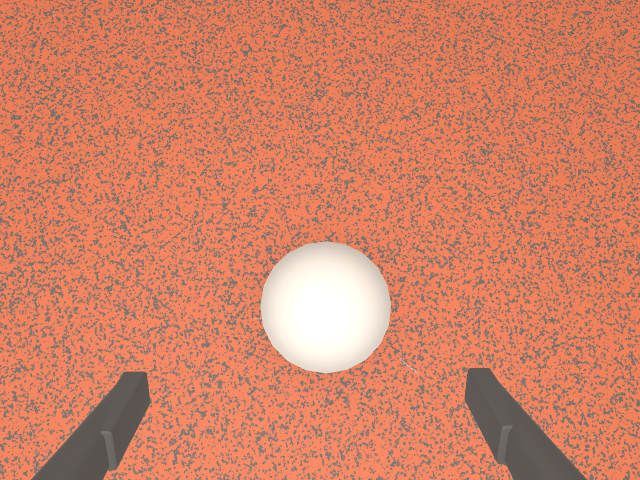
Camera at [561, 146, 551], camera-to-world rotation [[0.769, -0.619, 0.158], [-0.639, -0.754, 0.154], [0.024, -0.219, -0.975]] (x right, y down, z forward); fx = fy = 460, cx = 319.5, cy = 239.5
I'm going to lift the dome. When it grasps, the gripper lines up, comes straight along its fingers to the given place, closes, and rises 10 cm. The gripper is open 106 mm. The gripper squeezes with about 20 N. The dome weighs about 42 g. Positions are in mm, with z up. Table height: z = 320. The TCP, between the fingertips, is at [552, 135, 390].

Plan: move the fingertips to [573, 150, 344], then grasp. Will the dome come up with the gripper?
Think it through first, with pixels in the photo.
Open fingertips: [203, 319] and [442, 317]
Their height above the table: 24 mm
Way in: clear.
The fingers overlap it by 8 mm from their tips.
They meet a corner or a slope.
That's too steep for friction to hold.
Answer: No.

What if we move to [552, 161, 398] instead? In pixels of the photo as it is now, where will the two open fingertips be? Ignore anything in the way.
[93, 325] and [419, 323]

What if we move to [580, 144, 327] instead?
[231, 319] and [451, 318]

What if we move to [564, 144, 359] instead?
[186, 342] and [447, 339]

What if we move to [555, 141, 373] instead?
[162, 364] and [446, 361]
